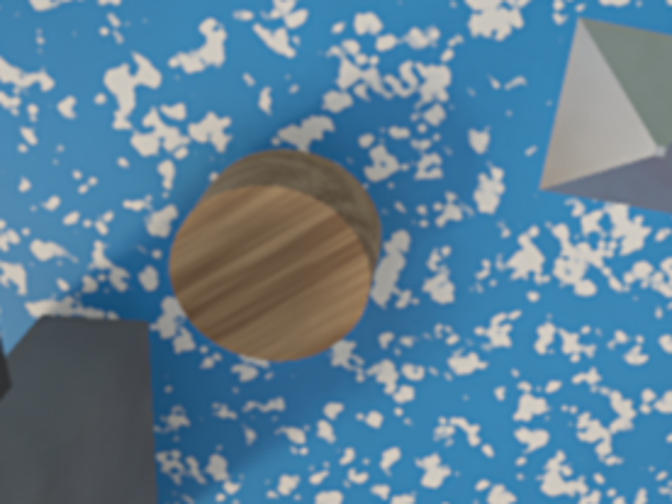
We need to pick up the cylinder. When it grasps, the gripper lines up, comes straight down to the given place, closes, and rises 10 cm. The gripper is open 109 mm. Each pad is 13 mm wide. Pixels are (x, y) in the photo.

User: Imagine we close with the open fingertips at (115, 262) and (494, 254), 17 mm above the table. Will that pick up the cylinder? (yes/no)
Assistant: yes
